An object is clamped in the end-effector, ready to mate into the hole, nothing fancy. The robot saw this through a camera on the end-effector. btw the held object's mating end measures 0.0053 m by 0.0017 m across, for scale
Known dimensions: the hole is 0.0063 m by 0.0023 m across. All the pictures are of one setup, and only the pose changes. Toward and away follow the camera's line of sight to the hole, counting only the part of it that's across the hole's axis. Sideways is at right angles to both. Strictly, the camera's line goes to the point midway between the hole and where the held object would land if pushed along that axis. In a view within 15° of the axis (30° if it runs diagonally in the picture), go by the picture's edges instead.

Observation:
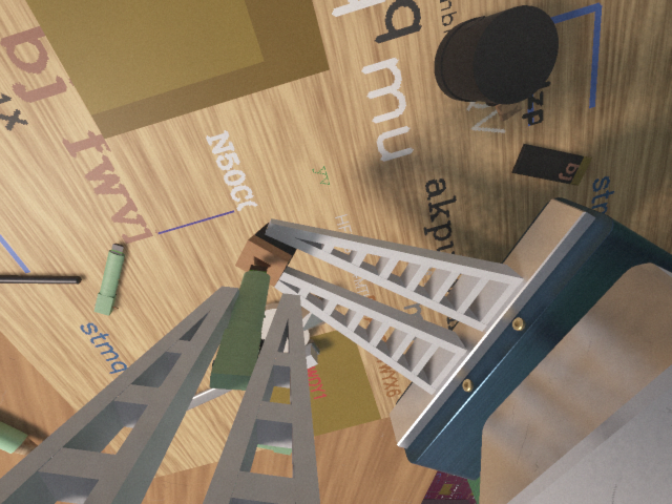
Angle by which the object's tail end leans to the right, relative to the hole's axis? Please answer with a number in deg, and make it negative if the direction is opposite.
10.4
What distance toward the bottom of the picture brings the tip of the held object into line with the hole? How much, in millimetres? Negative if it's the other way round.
0
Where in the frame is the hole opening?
(261, 264)
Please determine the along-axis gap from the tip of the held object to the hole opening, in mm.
3 mm

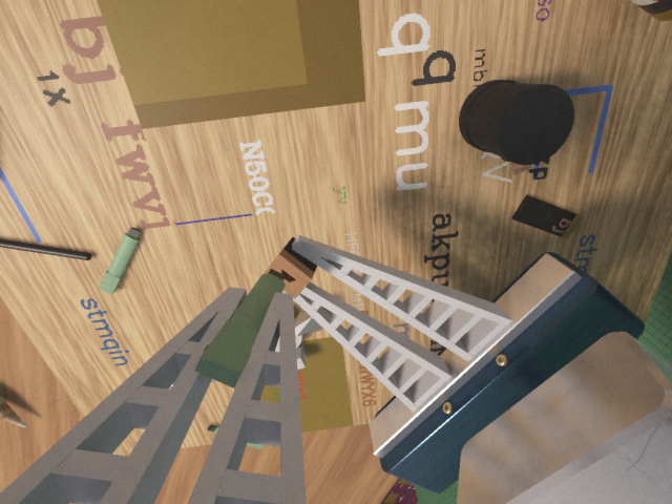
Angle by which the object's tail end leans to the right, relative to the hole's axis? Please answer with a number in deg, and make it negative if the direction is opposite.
0.2
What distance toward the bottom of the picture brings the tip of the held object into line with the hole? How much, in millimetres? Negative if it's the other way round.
6
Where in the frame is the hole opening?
(287, 277)
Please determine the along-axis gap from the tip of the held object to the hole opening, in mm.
12 mm

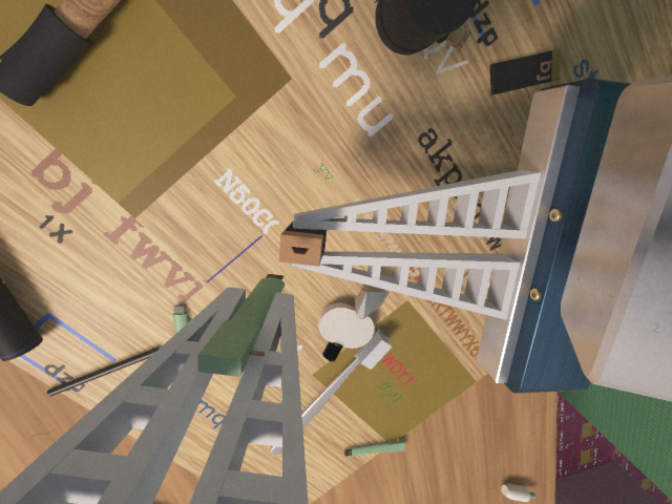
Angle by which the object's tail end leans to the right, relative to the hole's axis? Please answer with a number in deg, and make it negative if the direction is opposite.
0.0
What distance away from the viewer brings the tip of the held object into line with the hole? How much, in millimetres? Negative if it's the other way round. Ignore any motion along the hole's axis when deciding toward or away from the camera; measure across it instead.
-7
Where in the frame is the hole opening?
(300, 250)
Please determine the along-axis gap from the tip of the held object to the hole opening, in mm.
15 mm

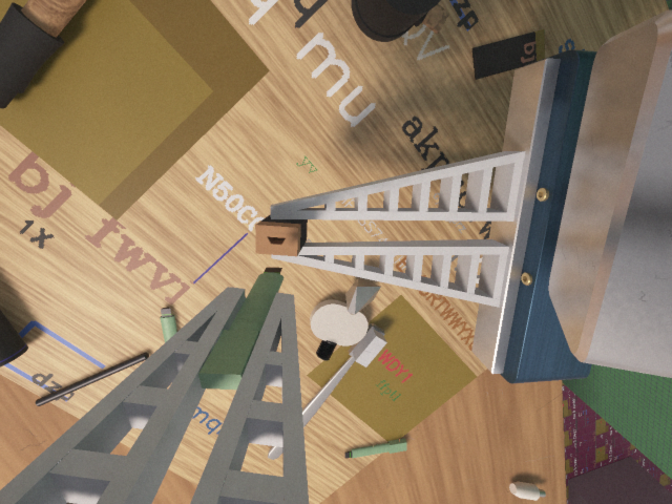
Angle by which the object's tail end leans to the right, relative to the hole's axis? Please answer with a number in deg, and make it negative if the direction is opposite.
0.0
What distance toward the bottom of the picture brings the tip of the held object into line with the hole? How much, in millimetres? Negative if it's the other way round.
-7
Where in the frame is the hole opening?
(276, 240)
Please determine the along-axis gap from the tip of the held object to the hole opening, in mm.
11 mm

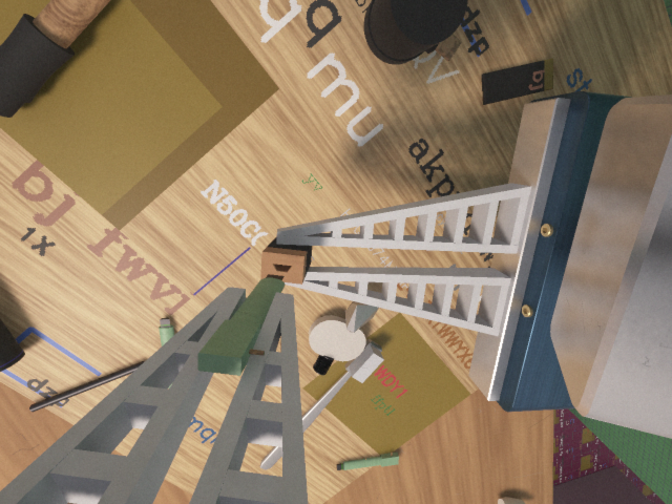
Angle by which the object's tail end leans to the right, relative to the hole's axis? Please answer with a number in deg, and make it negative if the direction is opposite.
0.0
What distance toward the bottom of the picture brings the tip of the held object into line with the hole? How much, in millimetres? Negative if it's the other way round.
0
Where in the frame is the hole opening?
(282, 268)
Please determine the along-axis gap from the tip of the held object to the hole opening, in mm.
9 mm

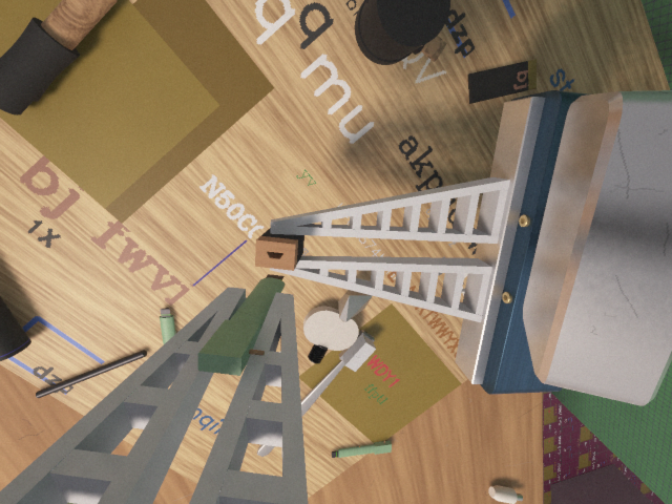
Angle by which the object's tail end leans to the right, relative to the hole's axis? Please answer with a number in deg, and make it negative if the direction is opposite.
0.0
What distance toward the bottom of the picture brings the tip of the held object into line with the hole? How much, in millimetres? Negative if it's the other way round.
-2
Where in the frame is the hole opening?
(275, 255)
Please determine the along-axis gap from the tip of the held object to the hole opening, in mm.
18 mm

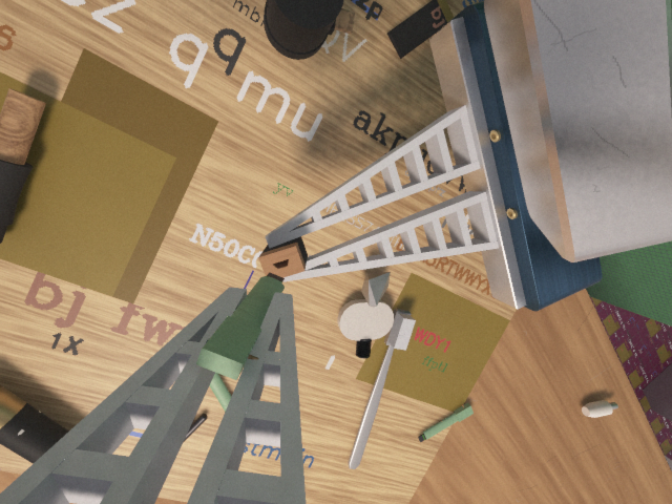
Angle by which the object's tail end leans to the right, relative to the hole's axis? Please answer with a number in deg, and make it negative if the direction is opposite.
-4.2
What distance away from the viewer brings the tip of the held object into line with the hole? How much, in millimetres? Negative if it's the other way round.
1
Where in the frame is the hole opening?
(281, 264)
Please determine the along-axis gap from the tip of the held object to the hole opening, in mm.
19 mm

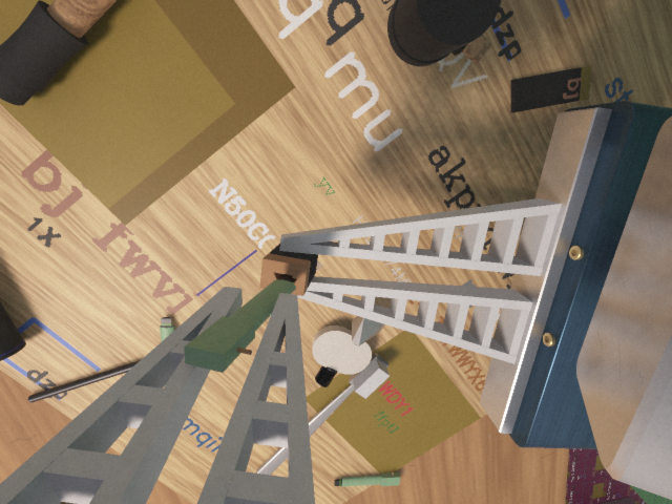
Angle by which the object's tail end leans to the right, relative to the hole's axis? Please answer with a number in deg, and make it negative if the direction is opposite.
-5.9
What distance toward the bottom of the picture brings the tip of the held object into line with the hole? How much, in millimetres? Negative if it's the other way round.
0
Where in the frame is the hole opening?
(283, 277)
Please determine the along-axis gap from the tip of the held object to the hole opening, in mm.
1 mm
